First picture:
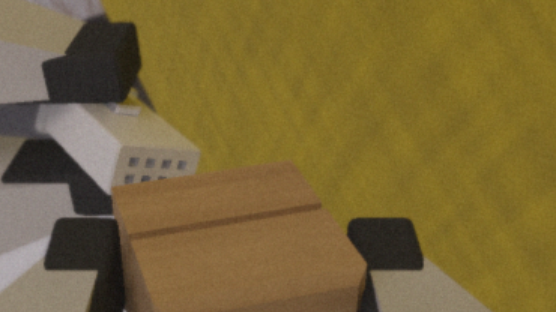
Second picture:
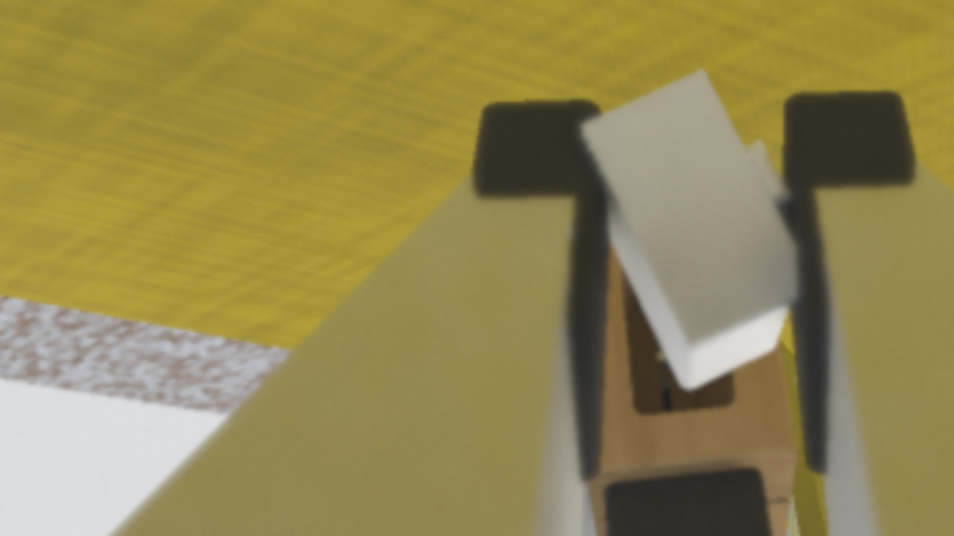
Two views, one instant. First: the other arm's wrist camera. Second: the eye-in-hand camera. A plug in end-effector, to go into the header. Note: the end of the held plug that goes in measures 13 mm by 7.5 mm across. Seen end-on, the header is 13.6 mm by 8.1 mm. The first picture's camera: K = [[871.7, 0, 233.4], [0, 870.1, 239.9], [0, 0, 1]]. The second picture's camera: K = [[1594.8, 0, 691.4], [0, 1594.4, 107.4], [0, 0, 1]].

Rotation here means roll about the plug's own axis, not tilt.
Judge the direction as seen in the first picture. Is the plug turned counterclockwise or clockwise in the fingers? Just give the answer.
Clockwise
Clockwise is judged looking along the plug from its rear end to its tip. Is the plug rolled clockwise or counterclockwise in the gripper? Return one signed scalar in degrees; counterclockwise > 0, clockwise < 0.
24
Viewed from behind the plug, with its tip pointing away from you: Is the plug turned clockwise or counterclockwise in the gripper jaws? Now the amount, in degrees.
Counterclockwise, 24°
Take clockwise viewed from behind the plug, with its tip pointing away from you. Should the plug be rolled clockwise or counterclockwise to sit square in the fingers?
Clockwise
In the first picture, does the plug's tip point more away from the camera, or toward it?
Toward
